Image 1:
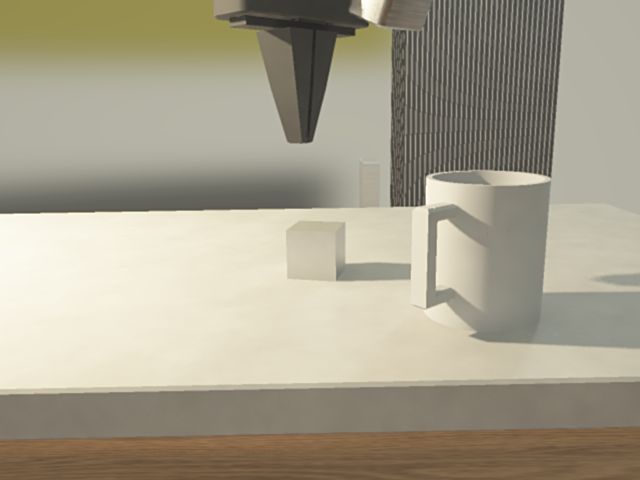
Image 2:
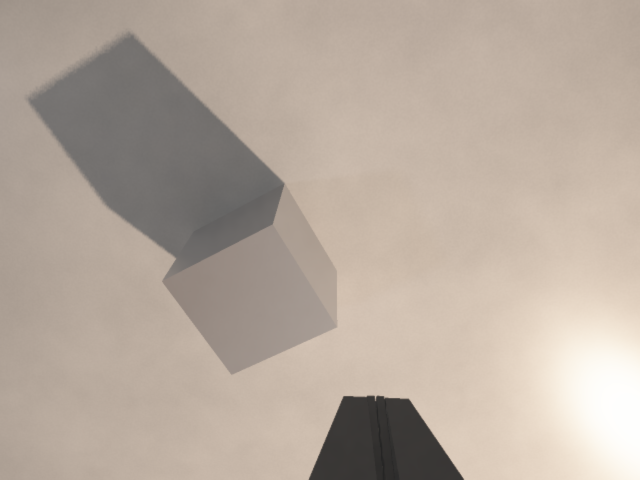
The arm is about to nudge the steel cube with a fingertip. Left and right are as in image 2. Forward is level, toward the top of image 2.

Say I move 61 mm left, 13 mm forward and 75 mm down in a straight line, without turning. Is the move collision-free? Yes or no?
Yes
